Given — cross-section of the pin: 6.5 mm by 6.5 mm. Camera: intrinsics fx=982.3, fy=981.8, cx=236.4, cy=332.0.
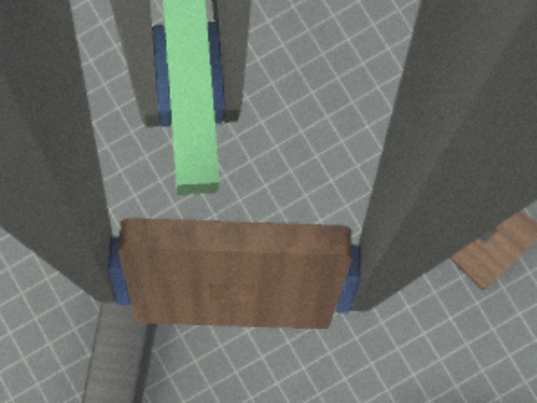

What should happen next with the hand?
Tilt the grasped square ring's back end 6° to the right and 12° further from the camera, pivoting on its leading end. Turn it 2° clockwise, as seen from its back end. Move the grasped square ring 4.8 mm to the left and 2.0 mm nearer to the camera. Then guide it straight on.
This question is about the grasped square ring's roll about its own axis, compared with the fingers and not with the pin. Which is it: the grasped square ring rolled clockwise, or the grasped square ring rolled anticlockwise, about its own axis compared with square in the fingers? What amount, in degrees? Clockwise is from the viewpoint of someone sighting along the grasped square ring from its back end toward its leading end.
0°
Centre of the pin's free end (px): [198, 188]
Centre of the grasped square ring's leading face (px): [234, 264]
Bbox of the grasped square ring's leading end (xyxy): [119, 216, 353, 303]
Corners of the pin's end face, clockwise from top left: [177, 185], [219, 182], [217, 192], [177, 195]
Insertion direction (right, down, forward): [-0.08, -0.99, 0.10]
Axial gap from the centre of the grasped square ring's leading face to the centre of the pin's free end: 12.1 mm
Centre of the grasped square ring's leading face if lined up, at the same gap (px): [203, 264]
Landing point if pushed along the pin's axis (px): [228, 189]
